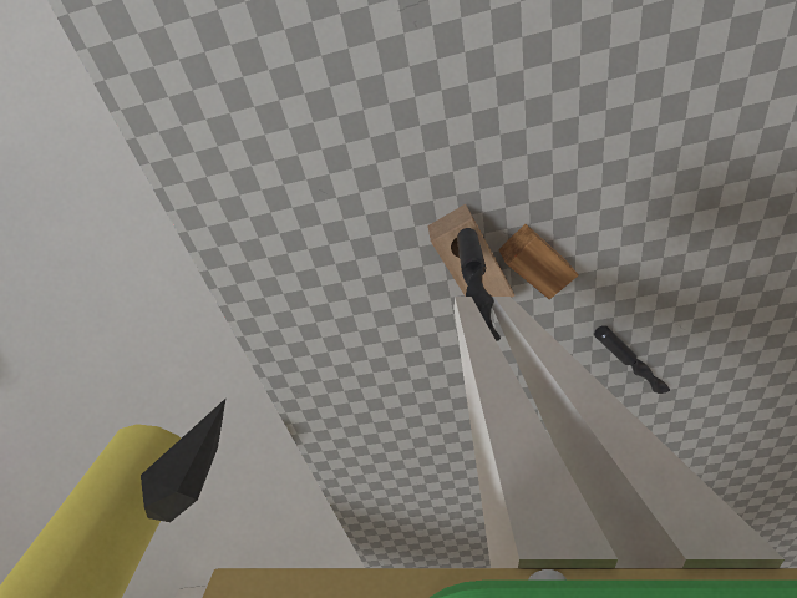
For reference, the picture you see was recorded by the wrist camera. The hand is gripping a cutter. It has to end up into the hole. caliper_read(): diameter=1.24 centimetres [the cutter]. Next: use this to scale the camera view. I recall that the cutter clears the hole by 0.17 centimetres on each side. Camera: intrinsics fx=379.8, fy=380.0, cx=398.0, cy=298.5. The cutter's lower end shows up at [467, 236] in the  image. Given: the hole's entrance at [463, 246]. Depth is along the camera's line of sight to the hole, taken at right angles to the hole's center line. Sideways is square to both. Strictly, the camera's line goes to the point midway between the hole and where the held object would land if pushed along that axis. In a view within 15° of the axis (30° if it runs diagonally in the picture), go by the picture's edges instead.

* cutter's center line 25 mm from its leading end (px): [470, 254]
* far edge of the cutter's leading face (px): [469, 243]
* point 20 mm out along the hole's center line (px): [468, 260]
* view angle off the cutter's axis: 23°
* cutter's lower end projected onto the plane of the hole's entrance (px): [465, 233]
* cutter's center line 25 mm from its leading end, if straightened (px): [474, 254]
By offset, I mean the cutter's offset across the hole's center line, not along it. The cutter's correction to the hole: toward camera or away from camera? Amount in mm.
Away from camera, 8 mm.
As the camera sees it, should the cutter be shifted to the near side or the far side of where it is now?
the far side
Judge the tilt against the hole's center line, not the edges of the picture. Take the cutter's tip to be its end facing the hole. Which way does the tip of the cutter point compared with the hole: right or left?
Right
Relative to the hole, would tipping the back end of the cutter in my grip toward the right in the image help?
Yes
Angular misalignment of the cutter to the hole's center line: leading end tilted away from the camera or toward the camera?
away
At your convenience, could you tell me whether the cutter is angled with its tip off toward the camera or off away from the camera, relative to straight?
Away
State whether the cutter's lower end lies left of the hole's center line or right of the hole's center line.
right
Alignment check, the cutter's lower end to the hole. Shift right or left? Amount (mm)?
left, 4 mm
